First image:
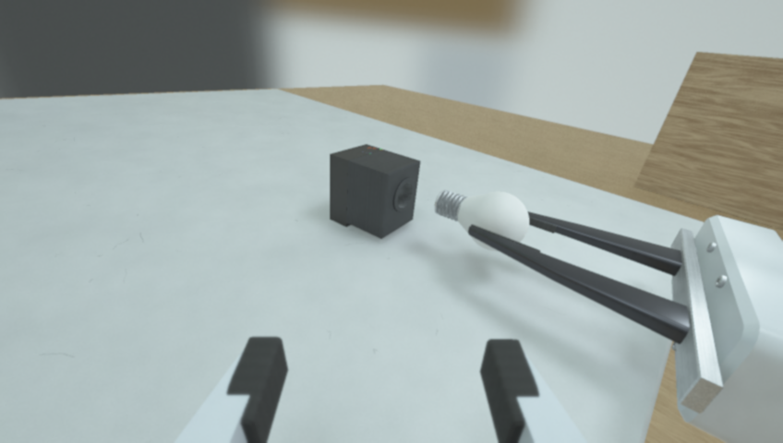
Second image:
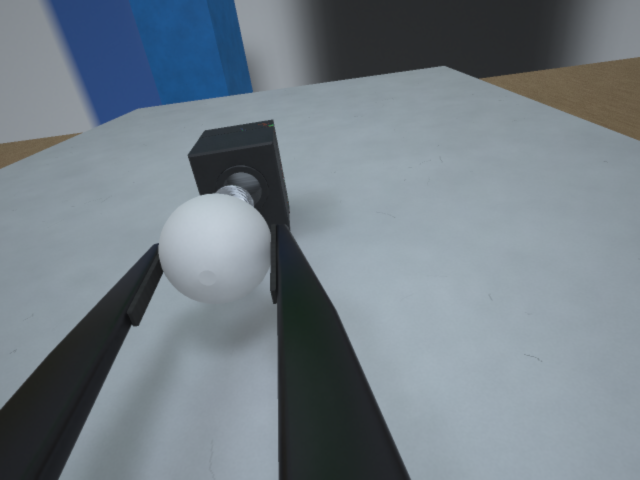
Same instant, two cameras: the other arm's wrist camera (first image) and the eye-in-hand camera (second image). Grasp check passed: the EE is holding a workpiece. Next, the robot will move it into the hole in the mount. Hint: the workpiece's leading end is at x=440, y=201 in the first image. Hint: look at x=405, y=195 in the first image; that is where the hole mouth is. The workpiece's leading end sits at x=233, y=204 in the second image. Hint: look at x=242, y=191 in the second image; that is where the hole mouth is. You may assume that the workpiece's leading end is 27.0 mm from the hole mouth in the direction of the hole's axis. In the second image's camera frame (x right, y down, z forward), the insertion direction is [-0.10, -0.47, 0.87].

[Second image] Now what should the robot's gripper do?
Swing the workpiece's back end 2° right, pivoting on its leading end. Shift the workpiece 2 mm right and 4 mm away from the camera. Then push it straight in.
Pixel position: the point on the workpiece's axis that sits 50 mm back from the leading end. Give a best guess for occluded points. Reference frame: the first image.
x=517, y=228
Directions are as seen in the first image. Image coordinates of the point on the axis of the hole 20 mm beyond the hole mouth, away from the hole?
x=430, y=204
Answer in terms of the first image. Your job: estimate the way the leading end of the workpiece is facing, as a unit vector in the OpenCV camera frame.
[-0.79, -0.33, 0.52]
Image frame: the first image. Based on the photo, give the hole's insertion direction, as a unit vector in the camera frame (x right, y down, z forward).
[-0.80, -0.35, 0.49]
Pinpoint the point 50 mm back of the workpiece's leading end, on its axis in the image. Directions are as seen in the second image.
x=210, y=269
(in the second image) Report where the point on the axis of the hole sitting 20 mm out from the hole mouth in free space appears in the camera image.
x=238, y=208
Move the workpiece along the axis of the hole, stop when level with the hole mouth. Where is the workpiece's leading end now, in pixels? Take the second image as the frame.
x=238, y=181
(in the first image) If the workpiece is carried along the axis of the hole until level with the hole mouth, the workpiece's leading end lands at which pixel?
x=405, y=189
